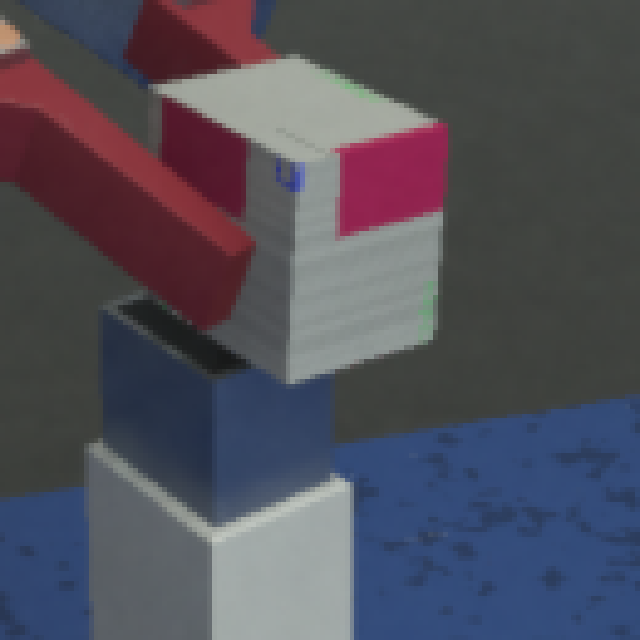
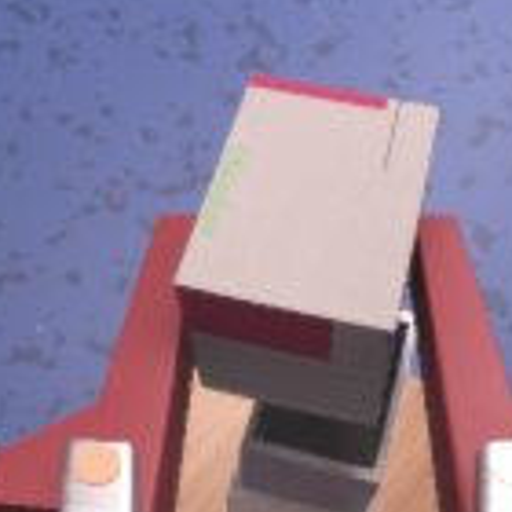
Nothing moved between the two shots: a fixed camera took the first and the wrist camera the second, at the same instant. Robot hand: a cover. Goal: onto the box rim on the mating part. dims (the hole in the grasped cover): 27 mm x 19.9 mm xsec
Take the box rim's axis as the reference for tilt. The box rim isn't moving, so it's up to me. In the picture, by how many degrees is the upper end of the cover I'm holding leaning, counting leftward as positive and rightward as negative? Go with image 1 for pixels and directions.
-3°
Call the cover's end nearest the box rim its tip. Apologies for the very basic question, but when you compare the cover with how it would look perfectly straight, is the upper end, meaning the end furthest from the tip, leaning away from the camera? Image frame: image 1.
Yes
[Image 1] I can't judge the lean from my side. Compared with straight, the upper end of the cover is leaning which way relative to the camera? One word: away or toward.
away
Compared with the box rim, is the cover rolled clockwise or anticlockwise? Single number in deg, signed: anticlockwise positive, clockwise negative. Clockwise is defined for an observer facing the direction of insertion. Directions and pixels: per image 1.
+1
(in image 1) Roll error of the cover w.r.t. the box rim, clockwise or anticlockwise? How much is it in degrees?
1° anticlockwise
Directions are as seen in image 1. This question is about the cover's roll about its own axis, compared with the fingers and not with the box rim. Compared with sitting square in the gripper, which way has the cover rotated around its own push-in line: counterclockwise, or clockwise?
It has rotated clockwise, by 14 degrees.
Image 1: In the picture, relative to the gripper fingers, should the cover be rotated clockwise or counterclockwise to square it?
It should be rotated counterclockwise.
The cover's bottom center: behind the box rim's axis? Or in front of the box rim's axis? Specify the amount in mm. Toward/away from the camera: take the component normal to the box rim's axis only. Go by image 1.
3.9 mm in front
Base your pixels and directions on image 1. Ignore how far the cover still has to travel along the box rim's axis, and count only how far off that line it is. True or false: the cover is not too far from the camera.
True
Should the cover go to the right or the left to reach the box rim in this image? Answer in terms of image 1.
The left
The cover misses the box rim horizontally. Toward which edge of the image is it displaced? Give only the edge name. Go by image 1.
right
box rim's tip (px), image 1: [215, 322]
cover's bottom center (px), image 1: [285, 318]
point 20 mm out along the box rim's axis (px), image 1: [213, 181]
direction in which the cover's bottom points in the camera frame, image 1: [-0.06, 0.96, 0.27]
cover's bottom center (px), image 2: [314, 309]
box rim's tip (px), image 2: [334, 379]
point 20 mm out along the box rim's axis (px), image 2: [349, 315]
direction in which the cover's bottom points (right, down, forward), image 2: [0.00, 0.68, 0.73]
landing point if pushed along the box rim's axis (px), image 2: [313, 316]
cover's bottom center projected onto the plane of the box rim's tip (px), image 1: [285, 335]
